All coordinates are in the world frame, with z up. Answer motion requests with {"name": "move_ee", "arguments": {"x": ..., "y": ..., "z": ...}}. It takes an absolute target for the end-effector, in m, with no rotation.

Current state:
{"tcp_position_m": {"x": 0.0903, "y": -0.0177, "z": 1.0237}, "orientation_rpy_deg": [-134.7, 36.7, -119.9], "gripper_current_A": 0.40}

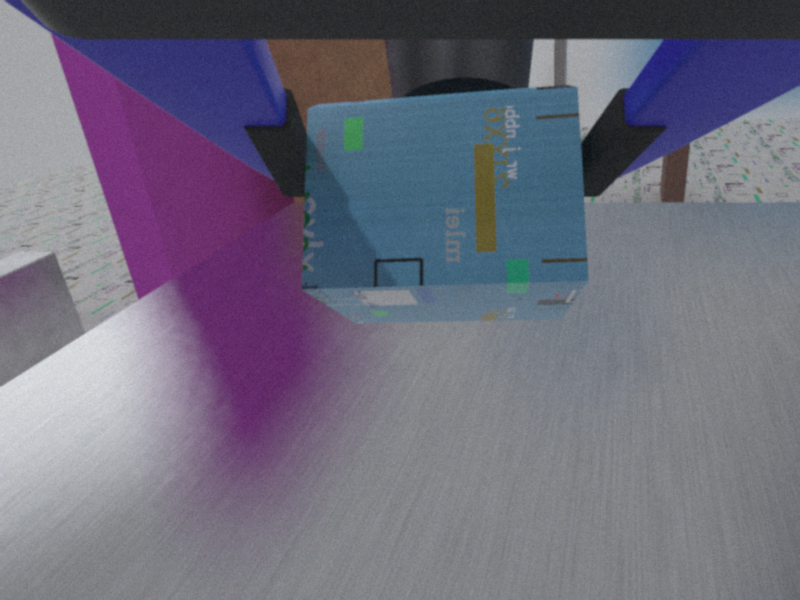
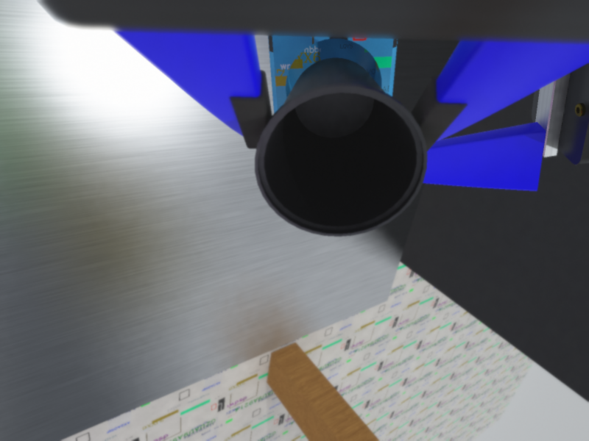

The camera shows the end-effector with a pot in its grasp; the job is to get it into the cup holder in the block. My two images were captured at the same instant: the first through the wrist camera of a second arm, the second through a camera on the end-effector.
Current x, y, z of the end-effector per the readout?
{"x": 0.0903, "y": -0.0177, "z": 1.0237}
